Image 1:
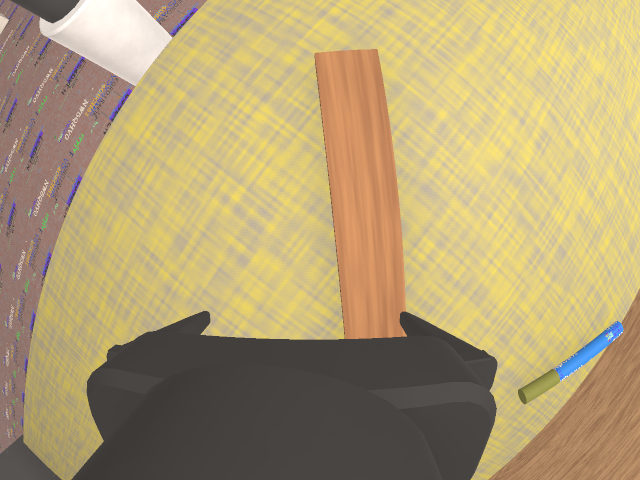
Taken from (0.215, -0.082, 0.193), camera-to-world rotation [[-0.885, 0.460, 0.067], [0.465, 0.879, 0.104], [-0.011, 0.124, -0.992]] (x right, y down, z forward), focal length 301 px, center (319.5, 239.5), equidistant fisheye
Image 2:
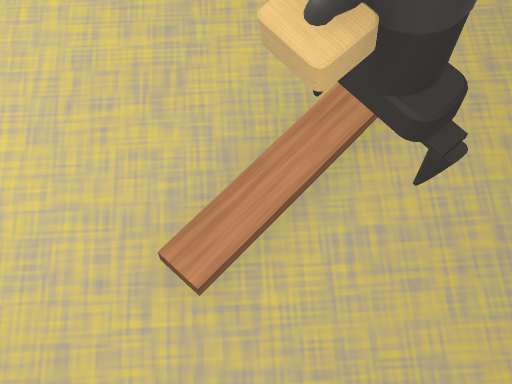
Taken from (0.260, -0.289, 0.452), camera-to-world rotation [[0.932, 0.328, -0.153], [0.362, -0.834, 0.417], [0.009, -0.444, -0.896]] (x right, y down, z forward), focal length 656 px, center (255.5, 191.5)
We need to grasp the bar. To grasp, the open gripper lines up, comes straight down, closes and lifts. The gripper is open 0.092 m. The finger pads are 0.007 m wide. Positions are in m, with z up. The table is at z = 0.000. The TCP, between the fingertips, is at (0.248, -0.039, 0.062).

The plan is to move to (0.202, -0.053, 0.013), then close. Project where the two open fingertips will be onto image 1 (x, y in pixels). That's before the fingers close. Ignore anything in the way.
(288, 236) and (436, 234)

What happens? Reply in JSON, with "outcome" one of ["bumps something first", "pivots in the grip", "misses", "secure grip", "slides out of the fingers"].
{"outcome": "secure grip"}

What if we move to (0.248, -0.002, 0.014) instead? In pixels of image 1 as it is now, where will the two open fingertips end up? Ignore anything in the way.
(265, 338) and (404, 336)

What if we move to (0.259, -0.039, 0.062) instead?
(194, 323) and (380, 326)

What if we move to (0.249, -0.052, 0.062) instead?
(196, 294) and (388, 295)

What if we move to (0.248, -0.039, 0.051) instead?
(217, 310) and (394, 310)
